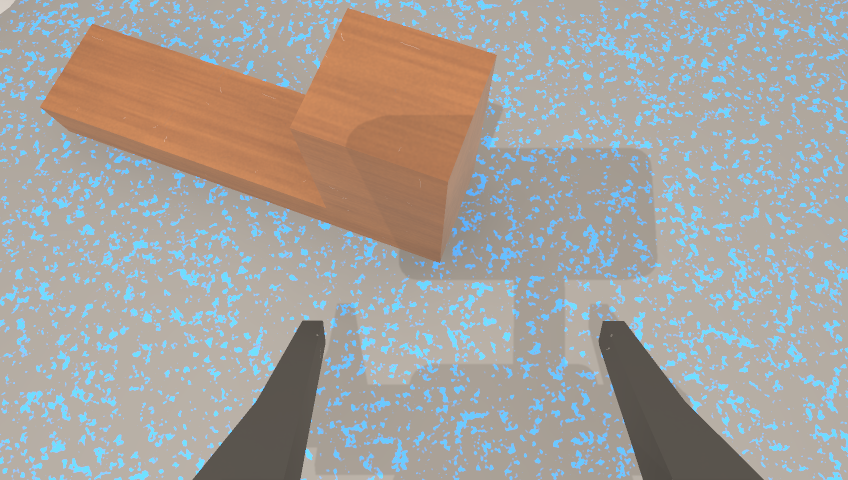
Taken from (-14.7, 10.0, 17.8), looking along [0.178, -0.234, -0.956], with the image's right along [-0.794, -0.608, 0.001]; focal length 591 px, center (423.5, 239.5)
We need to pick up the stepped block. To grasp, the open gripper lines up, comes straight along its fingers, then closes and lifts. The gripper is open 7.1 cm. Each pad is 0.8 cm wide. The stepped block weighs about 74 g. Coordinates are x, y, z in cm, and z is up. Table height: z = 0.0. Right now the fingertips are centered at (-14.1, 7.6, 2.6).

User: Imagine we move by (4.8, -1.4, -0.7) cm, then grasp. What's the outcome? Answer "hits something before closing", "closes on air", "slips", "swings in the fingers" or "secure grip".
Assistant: secure grip
